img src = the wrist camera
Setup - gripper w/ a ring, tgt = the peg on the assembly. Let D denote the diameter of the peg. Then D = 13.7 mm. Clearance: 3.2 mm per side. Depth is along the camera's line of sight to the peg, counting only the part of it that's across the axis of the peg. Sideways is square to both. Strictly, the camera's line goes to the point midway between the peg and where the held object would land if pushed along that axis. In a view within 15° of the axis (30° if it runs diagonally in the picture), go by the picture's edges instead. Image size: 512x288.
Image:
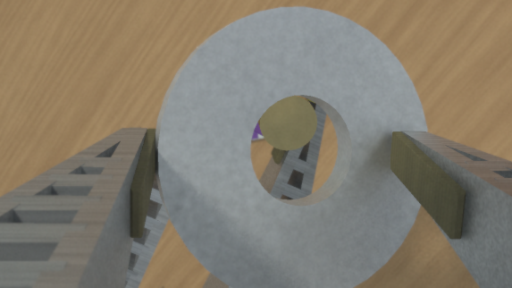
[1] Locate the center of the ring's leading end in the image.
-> (290, 146)
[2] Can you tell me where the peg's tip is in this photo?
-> (288, 123)
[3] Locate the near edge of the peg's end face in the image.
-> (276, 97)
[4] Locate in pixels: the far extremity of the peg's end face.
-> (300, 147)
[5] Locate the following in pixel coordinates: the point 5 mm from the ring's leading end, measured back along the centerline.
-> (300, 149)
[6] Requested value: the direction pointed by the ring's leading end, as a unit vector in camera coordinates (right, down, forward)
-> [-0.24, 0.12, 0.96]
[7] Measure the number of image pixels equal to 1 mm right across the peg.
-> 4.2
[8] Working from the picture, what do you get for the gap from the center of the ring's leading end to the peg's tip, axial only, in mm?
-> 21.6 mm
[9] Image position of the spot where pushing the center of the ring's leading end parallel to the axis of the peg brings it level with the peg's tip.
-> (275, 112)
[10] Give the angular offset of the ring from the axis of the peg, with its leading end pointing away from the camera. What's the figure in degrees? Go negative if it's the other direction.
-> 9.1
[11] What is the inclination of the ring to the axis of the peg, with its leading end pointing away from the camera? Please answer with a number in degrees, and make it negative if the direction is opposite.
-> 9.1
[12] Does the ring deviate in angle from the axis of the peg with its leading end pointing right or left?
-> Left
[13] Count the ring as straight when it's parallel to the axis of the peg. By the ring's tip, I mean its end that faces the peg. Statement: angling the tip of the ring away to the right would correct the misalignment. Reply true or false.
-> true
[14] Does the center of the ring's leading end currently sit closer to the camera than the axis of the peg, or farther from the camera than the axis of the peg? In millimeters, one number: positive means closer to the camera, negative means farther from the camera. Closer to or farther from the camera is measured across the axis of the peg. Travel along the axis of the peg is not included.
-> 3.8
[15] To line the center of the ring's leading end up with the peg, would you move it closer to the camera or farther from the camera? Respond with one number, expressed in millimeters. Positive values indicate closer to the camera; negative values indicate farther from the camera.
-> -3.8
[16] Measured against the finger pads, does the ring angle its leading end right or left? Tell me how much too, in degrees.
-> Left, 11.7°
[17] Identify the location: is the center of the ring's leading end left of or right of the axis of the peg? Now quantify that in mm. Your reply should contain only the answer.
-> Left, 1.8 mm
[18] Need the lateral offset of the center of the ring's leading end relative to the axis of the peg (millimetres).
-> 4.2 mm
